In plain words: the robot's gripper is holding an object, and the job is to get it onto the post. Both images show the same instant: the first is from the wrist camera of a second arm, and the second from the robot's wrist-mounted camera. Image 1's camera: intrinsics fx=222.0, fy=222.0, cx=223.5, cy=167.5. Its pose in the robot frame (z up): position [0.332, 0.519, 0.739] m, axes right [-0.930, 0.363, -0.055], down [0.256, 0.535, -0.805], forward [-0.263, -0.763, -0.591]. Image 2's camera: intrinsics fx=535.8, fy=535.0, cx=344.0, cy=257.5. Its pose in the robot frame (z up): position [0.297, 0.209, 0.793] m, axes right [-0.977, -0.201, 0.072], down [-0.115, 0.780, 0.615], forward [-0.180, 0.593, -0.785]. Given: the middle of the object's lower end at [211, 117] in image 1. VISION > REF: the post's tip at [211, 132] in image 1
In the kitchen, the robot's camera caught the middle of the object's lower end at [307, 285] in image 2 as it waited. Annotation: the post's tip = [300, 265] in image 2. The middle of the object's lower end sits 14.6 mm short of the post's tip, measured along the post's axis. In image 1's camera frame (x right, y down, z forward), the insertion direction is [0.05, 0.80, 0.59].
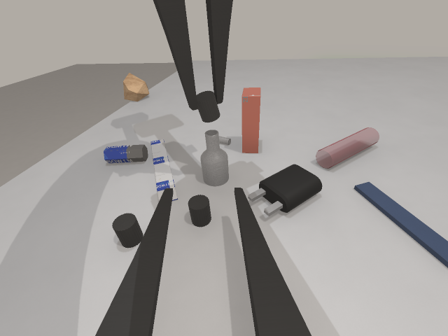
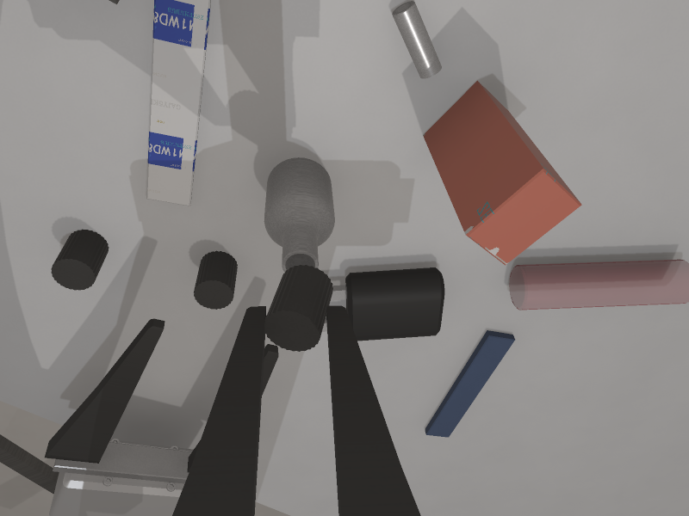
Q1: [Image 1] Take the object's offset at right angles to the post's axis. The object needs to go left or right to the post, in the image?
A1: Left

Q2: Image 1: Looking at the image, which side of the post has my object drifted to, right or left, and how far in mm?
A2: Right, 1 mm

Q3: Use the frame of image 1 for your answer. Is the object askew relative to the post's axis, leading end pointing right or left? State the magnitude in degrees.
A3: right, 12 deg

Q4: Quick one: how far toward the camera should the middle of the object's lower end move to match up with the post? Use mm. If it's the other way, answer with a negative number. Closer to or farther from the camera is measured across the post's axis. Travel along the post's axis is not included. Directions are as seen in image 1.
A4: 4

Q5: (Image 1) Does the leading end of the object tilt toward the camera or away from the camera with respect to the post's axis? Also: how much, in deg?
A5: away, 7 deg

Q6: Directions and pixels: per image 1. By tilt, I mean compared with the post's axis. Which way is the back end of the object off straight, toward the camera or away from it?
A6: Toward the camera, by 7°.
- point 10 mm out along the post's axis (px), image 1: [210, 123]
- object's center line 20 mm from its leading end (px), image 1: [204, 98]
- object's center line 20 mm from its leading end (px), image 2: [293, 327]
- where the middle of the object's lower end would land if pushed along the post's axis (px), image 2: [306, 259]
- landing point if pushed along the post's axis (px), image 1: [212, 130]

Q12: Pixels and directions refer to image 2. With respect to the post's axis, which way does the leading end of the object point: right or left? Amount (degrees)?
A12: right, 14 deg

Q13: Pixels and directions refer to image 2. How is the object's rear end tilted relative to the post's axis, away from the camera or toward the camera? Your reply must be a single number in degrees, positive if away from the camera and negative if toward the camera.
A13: 1
